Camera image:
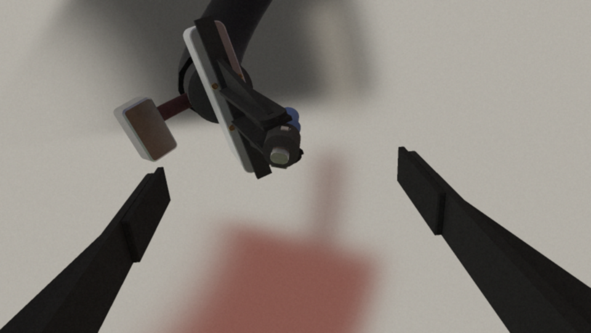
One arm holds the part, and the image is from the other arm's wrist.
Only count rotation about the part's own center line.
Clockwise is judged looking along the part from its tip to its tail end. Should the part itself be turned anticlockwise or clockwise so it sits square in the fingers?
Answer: Anticlockwise
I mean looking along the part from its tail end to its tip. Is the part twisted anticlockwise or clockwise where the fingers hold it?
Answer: Anticlockwise
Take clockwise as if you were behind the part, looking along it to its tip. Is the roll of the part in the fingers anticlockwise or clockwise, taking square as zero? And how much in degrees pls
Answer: Anticlockwise, 26°
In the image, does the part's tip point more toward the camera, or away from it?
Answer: Toward
